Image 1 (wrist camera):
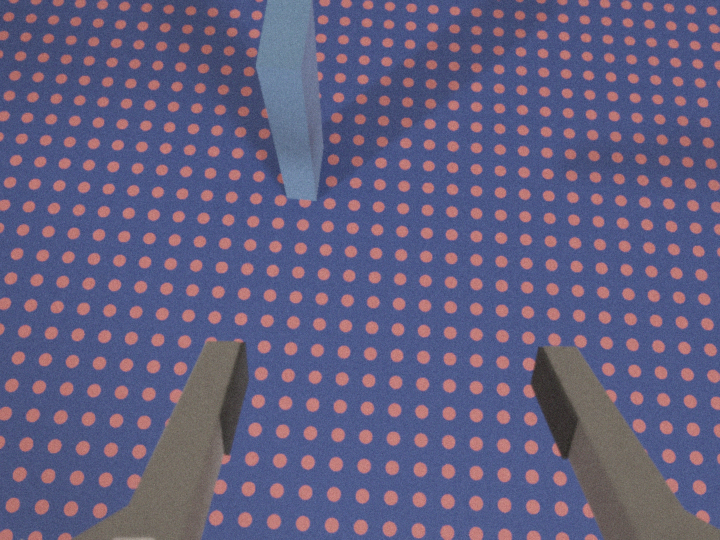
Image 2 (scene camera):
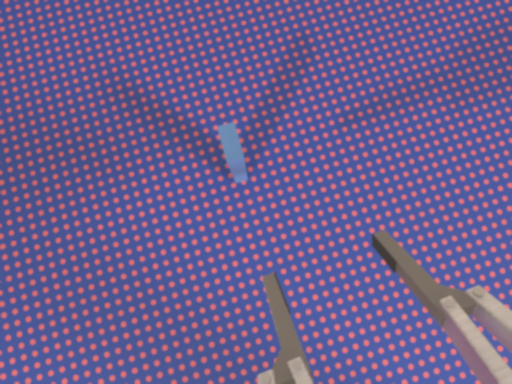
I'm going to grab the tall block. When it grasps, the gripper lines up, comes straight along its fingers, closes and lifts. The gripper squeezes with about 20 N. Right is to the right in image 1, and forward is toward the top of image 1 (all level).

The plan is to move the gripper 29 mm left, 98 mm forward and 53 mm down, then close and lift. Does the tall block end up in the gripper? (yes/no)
yes
